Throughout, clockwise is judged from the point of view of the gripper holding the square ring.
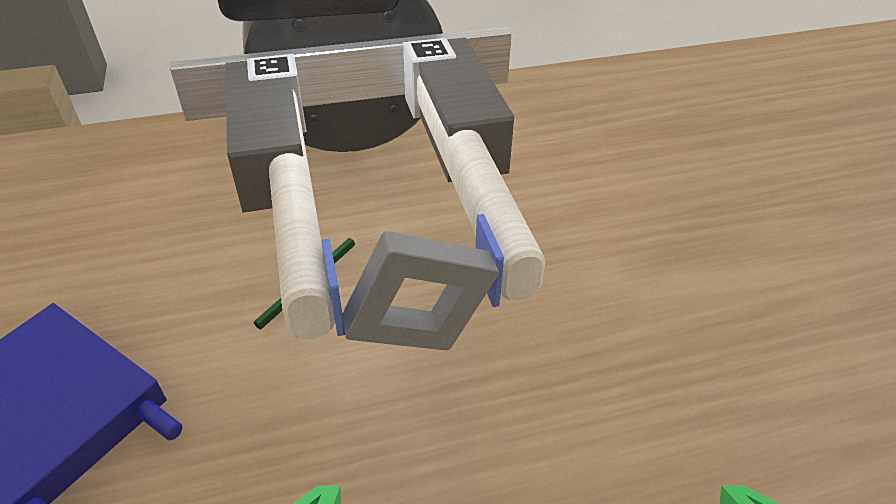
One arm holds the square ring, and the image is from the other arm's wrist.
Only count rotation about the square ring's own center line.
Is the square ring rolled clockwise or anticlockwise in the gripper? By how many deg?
Anticlockwise, 25°
